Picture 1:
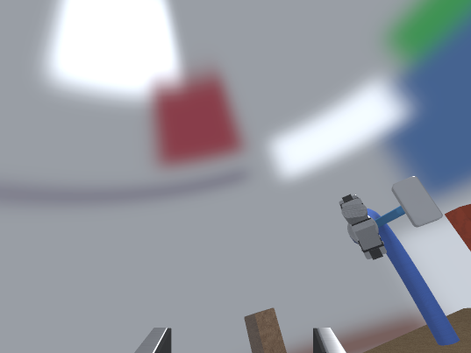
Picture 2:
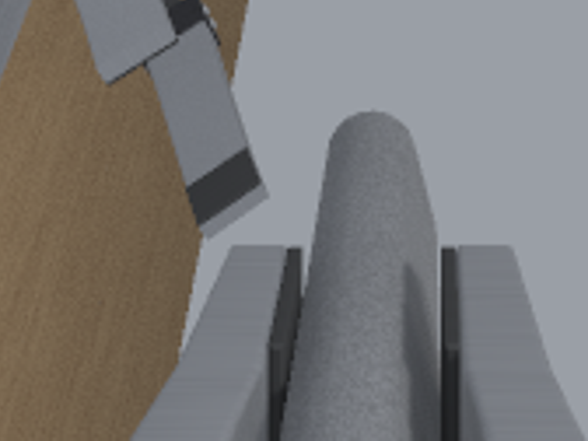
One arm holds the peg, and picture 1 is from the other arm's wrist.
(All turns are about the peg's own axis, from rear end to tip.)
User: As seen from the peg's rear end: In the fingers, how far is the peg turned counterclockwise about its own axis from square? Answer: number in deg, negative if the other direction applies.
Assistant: +15
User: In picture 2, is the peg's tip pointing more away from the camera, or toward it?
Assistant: away
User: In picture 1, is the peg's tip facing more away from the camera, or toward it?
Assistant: toward
